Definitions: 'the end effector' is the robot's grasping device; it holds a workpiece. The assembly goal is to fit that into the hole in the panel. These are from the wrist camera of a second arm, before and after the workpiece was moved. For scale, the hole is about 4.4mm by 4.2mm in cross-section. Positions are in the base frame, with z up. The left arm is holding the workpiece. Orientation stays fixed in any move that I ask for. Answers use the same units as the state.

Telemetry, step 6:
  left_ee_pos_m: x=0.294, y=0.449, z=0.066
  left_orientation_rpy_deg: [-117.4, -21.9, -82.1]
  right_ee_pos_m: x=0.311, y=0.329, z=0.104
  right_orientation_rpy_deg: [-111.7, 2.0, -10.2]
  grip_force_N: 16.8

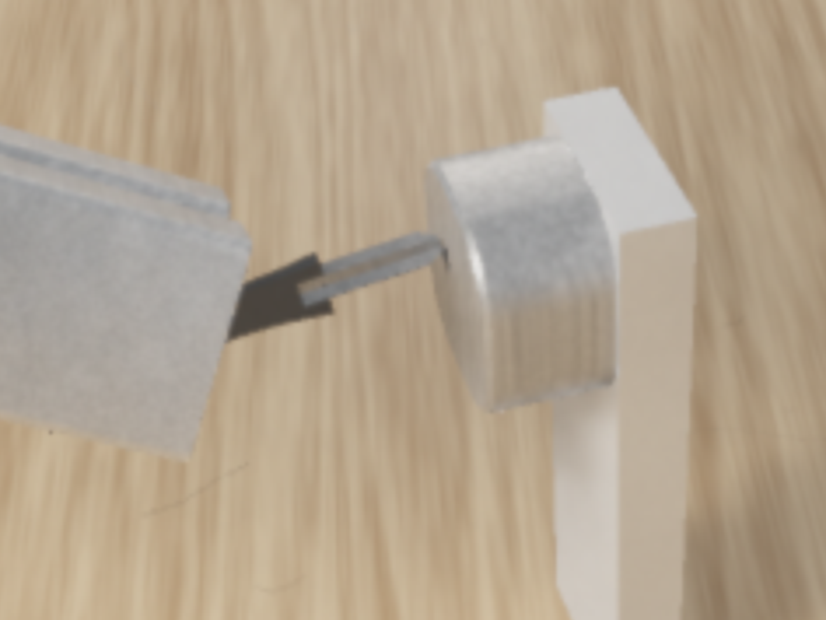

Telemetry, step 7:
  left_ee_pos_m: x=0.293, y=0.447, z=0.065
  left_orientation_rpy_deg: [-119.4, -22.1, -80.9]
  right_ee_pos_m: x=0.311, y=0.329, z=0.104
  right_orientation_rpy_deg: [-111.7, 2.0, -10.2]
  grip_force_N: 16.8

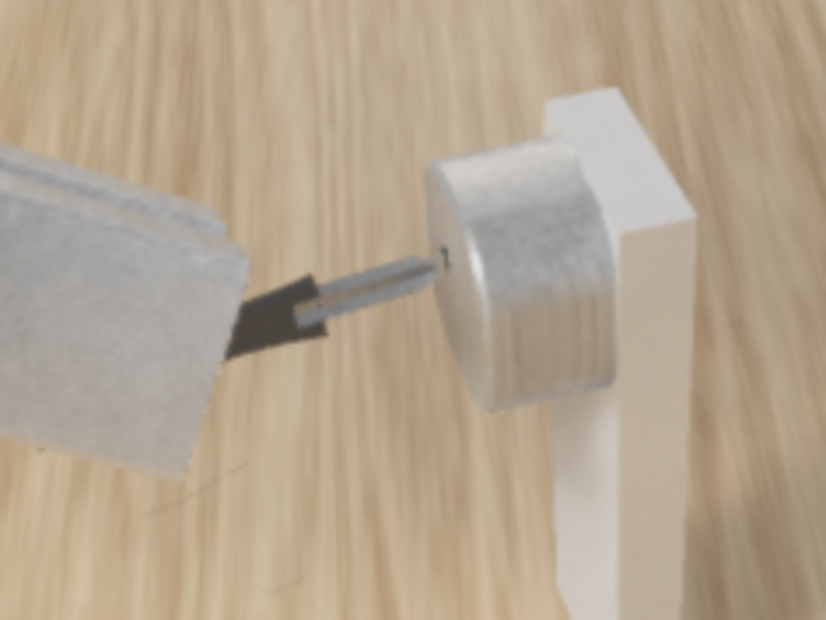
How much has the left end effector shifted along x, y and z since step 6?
x=-0.001, y=-0.002, z=-0.001

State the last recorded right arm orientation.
[-111.7, 2.0, -10.2]

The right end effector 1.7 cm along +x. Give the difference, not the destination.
x=0.017, y=0.000, z=0.000
